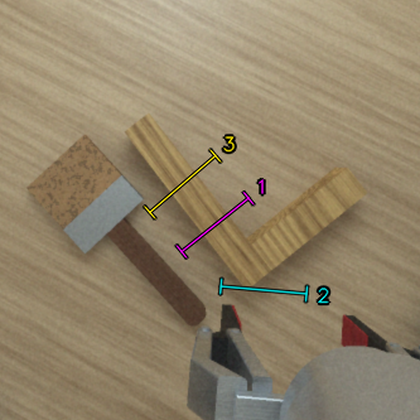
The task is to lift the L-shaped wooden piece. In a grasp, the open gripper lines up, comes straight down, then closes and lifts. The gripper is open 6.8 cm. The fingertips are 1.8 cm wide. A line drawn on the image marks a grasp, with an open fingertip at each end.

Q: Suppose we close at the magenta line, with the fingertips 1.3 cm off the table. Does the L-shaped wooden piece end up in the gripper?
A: Yes
